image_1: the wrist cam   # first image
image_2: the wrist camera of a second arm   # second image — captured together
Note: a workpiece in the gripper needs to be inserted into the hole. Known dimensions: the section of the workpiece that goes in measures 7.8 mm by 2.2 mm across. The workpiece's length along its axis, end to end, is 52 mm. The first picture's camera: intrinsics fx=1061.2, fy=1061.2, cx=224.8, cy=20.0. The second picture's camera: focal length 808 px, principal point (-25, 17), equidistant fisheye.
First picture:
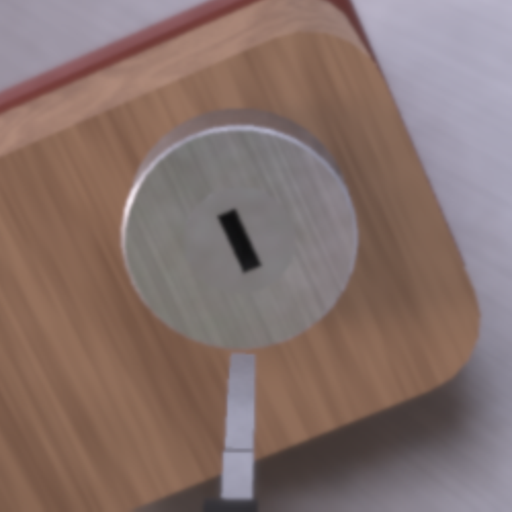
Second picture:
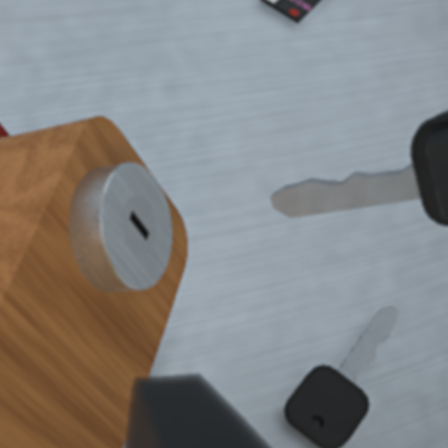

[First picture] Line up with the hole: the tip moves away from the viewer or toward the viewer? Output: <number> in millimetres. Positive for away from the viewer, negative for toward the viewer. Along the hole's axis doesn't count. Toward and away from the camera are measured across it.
1.0
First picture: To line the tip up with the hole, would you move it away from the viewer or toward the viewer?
Away
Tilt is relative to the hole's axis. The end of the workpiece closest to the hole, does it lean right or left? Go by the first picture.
It leans right.
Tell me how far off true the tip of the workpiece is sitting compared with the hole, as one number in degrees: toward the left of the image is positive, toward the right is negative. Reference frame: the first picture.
-1.7°
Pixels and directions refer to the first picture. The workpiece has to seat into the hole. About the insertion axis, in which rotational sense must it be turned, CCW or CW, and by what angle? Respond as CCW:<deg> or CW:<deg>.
CCW:24.0
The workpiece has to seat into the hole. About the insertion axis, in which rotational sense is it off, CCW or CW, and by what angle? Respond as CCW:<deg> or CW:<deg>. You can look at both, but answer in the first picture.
CW:24.0
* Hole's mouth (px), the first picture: (239, 240)
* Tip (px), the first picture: (243, 365)
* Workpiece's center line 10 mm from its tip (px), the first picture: (240, 426)
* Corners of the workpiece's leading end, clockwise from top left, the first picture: (231, 353), (255, 353), (255, 377), (231, 376)
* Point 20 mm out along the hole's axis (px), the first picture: (240, 312)
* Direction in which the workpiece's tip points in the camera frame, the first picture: [0.04, -0.18, 0.98]
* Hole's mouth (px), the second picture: (139, 225)
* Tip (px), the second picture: (273, 200)
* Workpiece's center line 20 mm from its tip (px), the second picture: (365, 186)
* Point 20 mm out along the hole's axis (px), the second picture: (217, 214)
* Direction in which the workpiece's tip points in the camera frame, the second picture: [-0.70, 0.24, 0.68]
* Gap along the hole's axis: 33.2 mm
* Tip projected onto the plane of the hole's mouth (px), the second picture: (138, 221)
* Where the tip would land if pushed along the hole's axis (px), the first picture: (241, 232)
